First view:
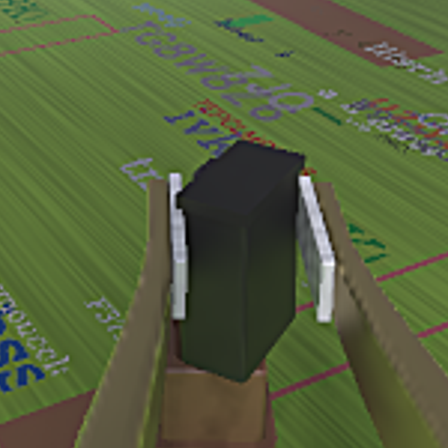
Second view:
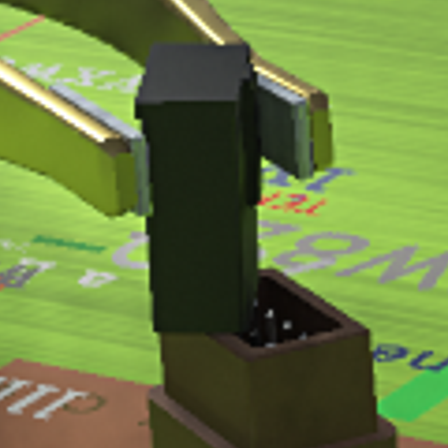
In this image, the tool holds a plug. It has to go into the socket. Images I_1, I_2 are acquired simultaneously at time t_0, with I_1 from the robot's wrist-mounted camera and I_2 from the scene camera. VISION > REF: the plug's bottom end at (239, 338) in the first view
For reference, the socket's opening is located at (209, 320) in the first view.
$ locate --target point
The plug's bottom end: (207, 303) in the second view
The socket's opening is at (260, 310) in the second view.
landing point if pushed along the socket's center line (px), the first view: (239, 340)
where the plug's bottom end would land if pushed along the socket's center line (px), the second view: (207, 305)
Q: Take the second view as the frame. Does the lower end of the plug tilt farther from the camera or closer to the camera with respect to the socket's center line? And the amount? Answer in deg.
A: 0 deg
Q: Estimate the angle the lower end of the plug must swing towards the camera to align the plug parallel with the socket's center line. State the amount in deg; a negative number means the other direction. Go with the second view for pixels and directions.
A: 0
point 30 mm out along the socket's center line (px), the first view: (216, 149)
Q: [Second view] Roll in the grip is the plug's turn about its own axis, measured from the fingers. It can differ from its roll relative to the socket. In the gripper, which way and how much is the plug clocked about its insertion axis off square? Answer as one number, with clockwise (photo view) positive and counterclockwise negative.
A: 30°
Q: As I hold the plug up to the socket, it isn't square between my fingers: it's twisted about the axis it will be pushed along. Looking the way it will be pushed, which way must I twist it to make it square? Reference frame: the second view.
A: Counterclockwise
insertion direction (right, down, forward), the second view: [0.11, 0.97, 0.20]
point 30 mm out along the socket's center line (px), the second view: (238, 61)
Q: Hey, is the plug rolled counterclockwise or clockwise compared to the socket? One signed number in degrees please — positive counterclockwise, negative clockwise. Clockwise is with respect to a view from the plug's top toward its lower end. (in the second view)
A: -30
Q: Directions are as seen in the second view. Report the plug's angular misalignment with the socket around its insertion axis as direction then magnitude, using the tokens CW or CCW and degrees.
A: CW 30
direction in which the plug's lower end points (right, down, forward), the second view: [0.09, 0.97, 0.21]
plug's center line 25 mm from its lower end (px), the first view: (242, 192)
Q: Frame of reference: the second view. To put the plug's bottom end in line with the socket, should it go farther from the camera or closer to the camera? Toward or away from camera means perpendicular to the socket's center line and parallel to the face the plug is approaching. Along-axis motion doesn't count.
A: closer
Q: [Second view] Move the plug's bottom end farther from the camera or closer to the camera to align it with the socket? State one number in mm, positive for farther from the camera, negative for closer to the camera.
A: -2.7
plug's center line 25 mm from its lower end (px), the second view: (194, 97)
